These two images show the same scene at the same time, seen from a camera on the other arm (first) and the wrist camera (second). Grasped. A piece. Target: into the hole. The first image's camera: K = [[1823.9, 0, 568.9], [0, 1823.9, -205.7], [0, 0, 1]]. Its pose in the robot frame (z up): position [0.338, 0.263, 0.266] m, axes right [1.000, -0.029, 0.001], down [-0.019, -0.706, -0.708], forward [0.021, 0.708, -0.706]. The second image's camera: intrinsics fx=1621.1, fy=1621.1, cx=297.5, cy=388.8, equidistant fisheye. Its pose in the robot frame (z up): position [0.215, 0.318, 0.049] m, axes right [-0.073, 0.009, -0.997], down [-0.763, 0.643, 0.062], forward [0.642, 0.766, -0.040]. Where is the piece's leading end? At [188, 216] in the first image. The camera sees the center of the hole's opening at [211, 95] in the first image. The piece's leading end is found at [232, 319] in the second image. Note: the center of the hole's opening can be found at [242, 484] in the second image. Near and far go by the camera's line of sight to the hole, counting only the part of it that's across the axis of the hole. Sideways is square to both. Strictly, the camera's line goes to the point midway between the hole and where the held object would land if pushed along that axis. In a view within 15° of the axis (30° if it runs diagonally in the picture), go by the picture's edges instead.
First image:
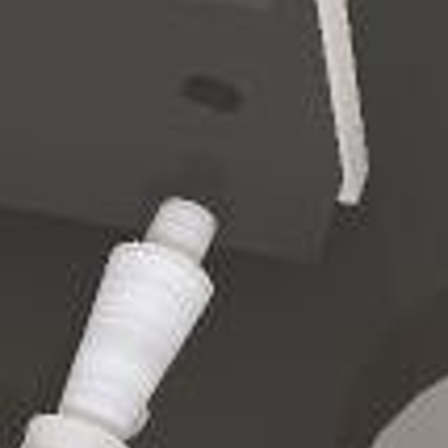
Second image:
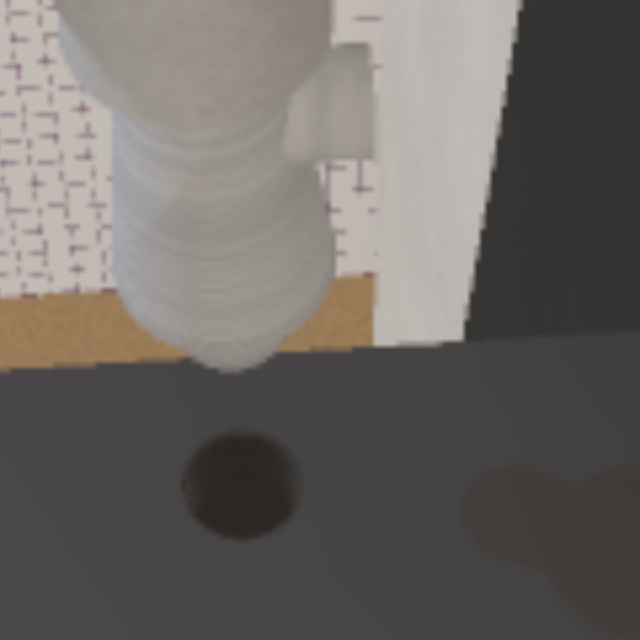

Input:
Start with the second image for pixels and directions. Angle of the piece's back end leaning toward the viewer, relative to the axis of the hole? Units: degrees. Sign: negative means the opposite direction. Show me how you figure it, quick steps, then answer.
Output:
If it were straight, the piece would be seen about 29° from end-on
It's seen about 27° from end-on
Its back end leans 29 - 27 = 2° toward the viewer, so its tip points away from the viewer
Final answer: 2
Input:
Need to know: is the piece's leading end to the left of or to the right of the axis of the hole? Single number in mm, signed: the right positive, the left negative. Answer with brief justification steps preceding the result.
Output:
Tip at [232, 319], hole at [242, 484]
Gap along the axis ≈ 19.8 mm
Pushed straight in, it lands at [239, 441]
Its miss has a component of 1.2 px to the left
Scale that way ≈ 12.62 px/mm
Offset = 1.2 / 12.62 = 0.1 mm
Final answer: -0.1
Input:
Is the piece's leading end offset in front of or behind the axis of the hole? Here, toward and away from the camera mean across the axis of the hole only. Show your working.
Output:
The second image: tip at [232, 319], hole at [242, 484]
The first image: tip at [188, 216], hole at [211, 95]
Let g be the gap along the axis, d the offset away from the second image's camera, and s the offset to the right in the second image
s ≈ -0.1 mm
In the second image it looks 11.4 mm out along the axis: 0.4 g + 0.92 d = 11.4
In the first image it looks 16.1 mm out along the axis: 0.85 g - 0.18 d + 0.49 s = 16.1
Solving: g = 19.8 mm, d = 3.8 mm
Final answer: behind
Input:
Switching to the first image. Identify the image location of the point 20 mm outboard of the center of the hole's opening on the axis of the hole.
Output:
[162, 213]
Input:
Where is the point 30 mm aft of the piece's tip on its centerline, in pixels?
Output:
[95, 415]
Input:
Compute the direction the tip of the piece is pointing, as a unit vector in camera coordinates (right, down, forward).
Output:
[0.24, -0.66, 0.71]
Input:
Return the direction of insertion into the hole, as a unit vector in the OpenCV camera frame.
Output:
[0.20, -0.69, 0.69]
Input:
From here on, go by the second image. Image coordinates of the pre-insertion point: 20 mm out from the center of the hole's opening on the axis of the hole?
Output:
[236, 366]
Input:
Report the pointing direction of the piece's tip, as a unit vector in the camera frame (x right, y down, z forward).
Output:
[0.02, 0.41, 0.91]
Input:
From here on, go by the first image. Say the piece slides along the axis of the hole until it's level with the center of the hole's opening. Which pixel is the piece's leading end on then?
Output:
[236, 99]
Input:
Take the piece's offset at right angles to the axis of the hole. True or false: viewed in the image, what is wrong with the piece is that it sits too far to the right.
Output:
True
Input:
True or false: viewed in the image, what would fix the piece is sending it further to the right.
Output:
False
